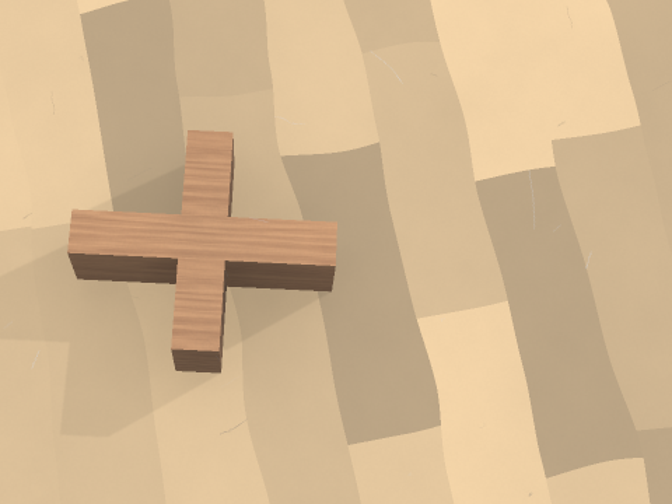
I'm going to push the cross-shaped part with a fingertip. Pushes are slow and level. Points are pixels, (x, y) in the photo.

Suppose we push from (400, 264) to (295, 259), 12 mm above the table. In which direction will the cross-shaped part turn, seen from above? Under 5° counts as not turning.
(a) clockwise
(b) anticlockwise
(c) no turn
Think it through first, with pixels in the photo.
In the photo, it goes mostly left.
The center of mass is at (204, 251).
The push's line passes through the center of mass.
Pushing left, through the center of mass, slides it with almost no turn.
Answer: c
